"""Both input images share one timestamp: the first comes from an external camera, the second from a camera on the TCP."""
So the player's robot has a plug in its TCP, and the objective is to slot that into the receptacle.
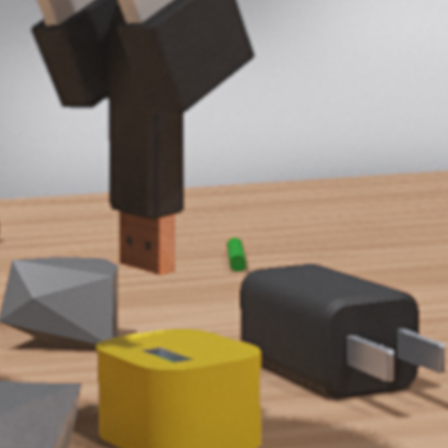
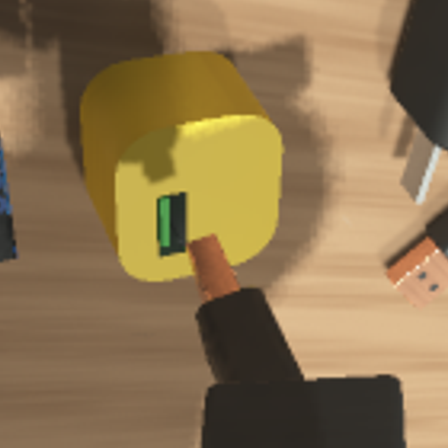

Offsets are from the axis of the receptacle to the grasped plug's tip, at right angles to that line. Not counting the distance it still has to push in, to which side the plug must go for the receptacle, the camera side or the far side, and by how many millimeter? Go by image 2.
To the far side, 5.6 mm.
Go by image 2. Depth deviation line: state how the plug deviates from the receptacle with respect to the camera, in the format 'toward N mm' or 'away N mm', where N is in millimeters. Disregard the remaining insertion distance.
toward 5.6 mm
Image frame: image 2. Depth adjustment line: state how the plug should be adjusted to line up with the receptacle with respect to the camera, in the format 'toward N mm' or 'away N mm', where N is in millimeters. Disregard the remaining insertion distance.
away 5.6 mm
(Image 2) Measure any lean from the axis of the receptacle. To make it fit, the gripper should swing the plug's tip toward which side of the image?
Left
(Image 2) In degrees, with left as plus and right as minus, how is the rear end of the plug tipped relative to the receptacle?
+3°
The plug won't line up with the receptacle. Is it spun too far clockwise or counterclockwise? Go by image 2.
It's spun 12° too far counterclockwise.
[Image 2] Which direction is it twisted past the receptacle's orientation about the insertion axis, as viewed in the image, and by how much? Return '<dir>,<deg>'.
counterclockwise,12
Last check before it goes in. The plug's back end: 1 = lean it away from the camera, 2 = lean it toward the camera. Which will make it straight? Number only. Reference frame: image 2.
2
